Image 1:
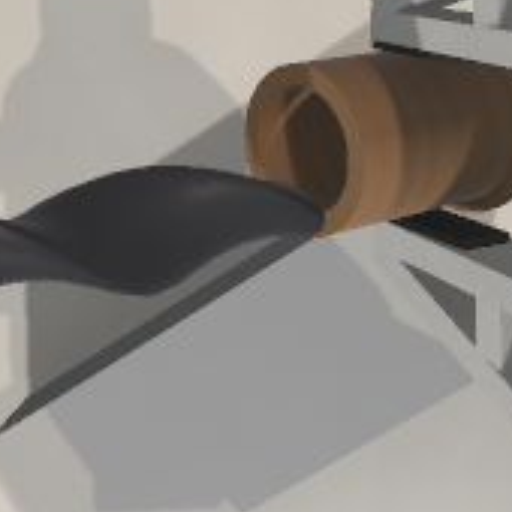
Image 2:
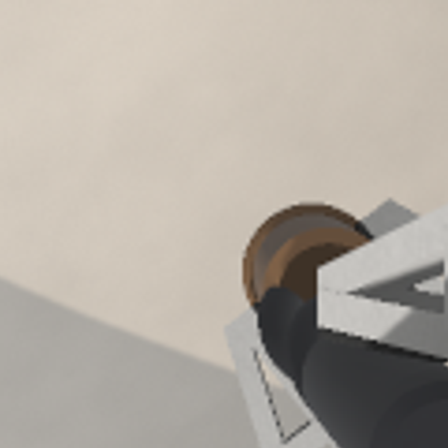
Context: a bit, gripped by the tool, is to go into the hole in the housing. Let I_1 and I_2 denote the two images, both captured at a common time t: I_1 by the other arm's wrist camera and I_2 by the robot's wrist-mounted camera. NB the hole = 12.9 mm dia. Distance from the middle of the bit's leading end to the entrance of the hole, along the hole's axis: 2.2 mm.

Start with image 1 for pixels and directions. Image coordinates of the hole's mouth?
(301,149)
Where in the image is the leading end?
(284,208)
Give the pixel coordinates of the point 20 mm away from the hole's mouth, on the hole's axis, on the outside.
(136,181)
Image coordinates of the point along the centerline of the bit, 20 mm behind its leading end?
(117,235)
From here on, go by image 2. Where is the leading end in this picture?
(296,321)
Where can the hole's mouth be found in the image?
(329,293)
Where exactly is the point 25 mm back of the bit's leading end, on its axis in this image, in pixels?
(325,347)
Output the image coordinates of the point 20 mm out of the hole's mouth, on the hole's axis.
(348,315)
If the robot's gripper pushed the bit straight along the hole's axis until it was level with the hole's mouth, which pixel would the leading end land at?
(295,318)
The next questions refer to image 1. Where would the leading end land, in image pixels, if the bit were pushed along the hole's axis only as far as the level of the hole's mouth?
(300,204)
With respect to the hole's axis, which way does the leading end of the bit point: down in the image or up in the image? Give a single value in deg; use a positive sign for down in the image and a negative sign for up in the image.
3
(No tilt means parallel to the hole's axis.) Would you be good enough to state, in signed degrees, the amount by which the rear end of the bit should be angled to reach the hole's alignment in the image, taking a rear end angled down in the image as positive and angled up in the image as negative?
+3°
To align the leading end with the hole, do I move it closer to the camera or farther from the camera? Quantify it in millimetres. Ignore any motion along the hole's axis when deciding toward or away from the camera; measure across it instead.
1.9 mm closer
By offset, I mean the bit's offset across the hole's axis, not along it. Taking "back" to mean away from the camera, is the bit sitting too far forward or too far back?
too far back
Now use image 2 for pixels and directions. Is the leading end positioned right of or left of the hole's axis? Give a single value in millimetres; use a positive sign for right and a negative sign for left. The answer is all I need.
-4.4
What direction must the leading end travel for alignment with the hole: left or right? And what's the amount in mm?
4.4 mm right
